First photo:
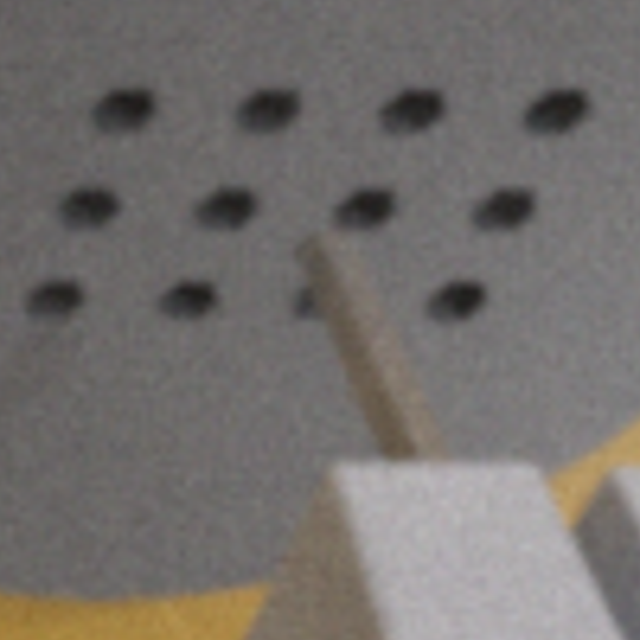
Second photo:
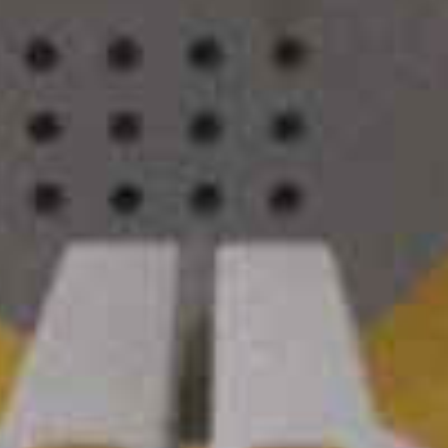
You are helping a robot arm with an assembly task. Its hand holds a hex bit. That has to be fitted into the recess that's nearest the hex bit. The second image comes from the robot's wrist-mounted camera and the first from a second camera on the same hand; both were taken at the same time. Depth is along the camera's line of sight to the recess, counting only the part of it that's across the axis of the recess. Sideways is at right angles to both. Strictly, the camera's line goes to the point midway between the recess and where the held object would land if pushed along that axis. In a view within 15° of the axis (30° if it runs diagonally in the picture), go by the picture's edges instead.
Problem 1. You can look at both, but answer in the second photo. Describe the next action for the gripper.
It's lined up and straight, so push it straight in.
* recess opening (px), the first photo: [267, 112]
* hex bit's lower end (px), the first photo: [322, 246]
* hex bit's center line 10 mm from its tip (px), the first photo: [380, 376]
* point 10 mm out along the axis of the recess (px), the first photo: [317, 231]
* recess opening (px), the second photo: [207, 199]
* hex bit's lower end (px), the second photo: [205, 241]
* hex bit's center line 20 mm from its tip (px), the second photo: [201, 334]
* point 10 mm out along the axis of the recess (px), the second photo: [205, 236]
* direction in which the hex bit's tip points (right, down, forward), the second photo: [0.03, -0.47, 0.88]
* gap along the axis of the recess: 11 mm
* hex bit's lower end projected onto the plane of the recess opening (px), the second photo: [207, 199]
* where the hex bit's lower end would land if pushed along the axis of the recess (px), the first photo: [265, 112]
